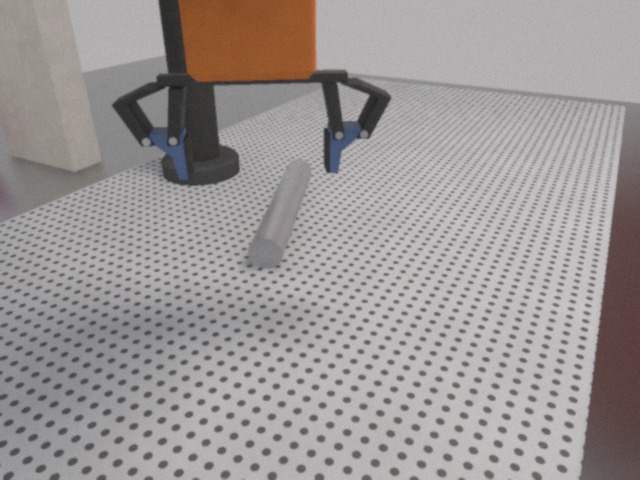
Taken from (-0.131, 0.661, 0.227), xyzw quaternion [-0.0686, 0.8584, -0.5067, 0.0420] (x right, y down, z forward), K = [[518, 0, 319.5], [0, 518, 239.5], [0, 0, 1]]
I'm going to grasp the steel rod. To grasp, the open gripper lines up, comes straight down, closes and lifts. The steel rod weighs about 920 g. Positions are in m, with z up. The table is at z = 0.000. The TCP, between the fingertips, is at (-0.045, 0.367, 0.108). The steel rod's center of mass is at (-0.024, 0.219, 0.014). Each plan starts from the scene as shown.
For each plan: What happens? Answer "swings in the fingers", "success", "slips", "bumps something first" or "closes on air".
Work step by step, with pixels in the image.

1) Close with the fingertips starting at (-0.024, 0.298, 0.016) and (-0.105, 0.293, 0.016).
Open fingertips: (263, 243) and (361, 248)
Their height above the table: 0.016 m
Way in: a finger hits the steel rod at (259, 236).
Answer: bumps something first

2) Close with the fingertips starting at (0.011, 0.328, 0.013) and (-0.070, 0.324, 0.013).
Open fingertips: (210, 262) and (313, 268)
Their height above the table: 0.013 m
Way in: clear.
Between the pads: nothing. They close 0.007 m to the side of it.
Answer: closes on air
